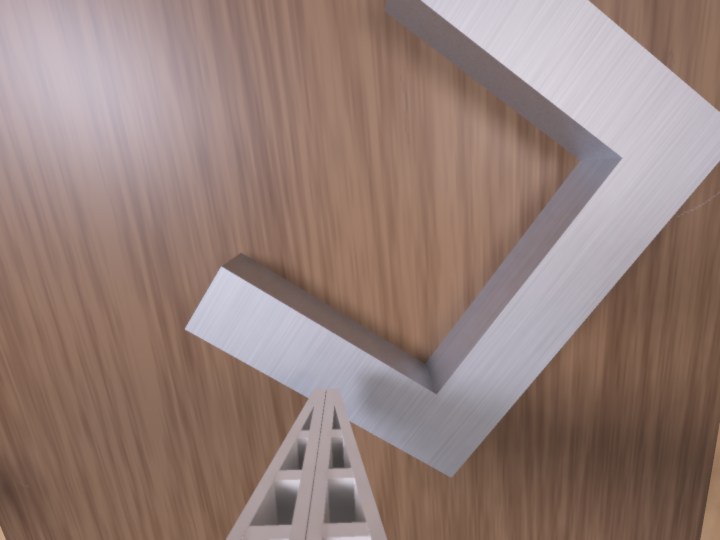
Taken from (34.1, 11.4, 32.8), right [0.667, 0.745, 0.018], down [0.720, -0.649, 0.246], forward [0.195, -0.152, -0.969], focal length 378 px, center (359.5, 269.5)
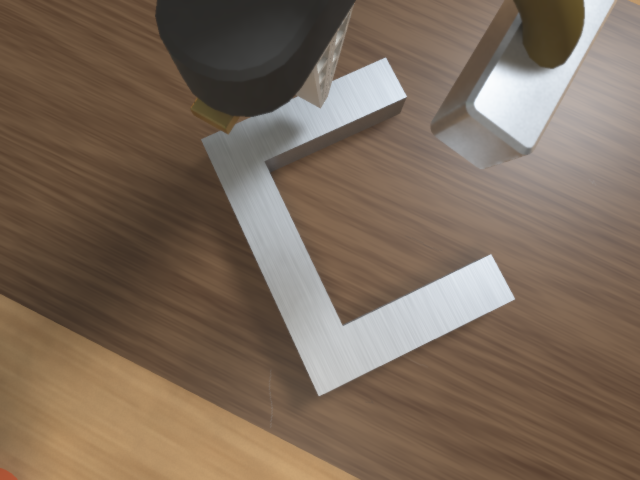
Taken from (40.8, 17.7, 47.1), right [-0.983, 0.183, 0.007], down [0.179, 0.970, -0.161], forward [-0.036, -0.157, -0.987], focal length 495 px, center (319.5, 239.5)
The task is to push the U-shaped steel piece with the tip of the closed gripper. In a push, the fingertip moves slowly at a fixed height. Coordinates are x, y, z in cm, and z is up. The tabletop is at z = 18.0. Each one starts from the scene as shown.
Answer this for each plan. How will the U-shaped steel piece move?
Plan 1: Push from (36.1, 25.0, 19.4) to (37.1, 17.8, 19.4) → It slides along with almost no turn.
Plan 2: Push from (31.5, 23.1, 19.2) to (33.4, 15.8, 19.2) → It slides, and turns counterclockwise by about 15° (seen from above).
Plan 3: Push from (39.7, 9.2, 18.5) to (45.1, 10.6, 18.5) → It slides, and turns counterclockwise by about 20° (seen from above).
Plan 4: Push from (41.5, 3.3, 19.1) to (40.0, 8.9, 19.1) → It slides along with almost no turn.
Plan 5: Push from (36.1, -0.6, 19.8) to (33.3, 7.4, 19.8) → It slides, and turns clockwise by about 20° (seen from above).
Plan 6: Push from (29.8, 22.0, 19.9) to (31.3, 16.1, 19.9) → It slides, and turns counterclockwise by about 10° (seen from above).
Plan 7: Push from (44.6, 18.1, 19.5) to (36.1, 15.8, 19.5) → It slides, and turns counterclockwise by about 35° (seen from above).
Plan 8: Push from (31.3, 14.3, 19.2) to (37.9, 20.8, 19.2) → It slides, and turns clockwise by about 35° (seen from above).
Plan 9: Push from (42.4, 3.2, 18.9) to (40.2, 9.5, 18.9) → It slides along with almost no turn.
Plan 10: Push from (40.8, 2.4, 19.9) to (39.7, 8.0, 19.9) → It slides along with almost no turn.
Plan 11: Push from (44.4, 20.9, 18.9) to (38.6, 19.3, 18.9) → It slides, and turns counterclockwise by about 20° (seen from above).
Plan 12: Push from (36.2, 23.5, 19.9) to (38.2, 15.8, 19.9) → It slides along with almost no turn.
